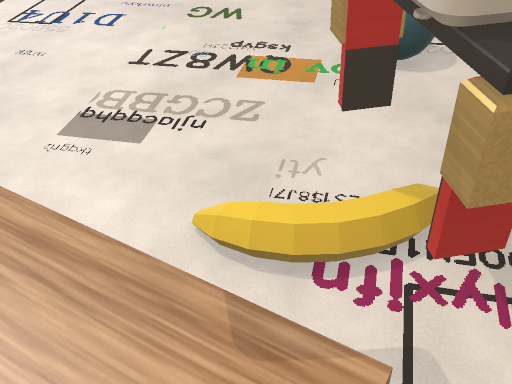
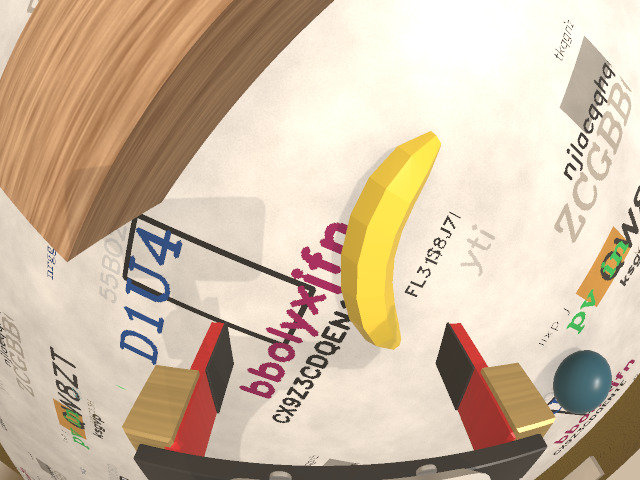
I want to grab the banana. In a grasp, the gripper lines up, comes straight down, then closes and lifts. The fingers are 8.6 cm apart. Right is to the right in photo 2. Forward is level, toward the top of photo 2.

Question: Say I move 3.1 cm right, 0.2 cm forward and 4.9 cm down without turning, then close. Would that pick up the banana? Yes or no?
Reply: Yes

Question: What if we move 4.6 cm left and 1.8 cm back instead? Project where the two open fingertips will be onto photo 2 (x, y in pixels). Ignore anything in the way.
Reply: (145, 365) and (330, 380)

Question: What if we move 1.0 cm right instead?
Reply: (254, 344) and (461, 341)

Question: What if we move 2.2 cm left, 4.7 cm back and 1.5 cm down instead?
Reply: (212, 391) and (374, 396)

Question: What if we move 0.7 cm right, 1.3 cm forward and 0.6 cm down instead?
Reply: (245, 308) and (456, 308)

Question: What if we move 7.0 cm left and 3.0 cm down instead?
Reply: (123, 298) and (278, 308)
